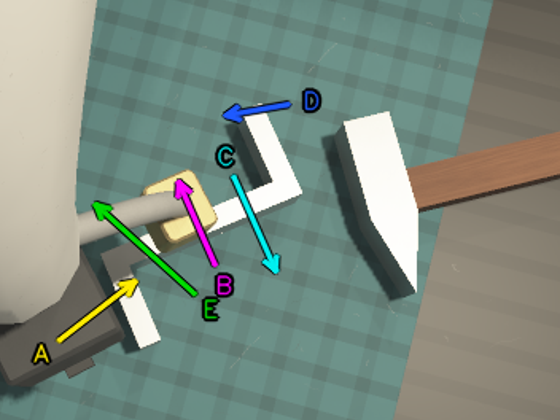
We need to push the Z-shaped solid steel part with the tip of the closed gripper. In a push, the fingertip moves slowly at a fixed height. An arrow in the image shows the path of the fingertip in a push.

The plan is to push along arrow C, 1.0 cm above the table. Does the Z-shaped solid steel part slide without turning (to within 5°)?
No.
